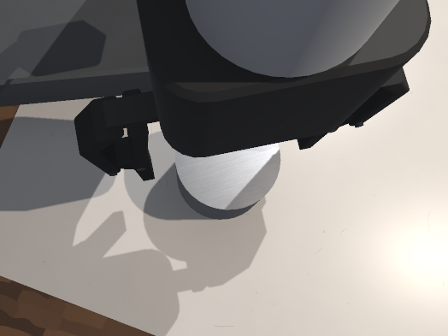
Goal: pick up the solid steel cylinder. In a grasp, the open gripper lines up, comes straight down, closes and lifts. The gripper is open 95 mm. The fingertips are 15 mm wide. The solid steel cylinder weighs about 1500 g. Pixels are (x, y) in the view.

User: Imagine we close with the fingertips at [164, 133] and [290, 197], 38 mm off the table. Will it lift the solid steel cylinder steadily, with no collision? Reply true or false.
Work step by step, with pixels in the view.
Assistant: Way in: clear.
The fingers overlap it by 17 mm from their tips.
Width at the pads: 66 mm
Once gripped, the pads press on it head-on.
Weight: about 1500 g
Center of mass: [224, 167], 0 mm horizontally from the middle of where it's gripped
The pads can hold that.
Answer: true
